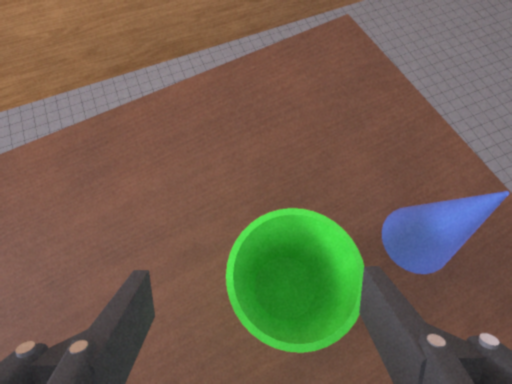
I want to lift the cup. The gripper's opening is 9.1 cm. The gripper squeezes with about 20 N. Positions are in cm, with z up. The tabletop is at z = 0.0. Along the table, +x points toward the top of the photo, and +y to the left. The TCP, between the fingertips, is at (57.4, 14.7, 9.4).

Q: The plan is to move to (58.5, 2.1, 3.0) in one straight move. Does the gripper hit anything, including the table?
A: Yes
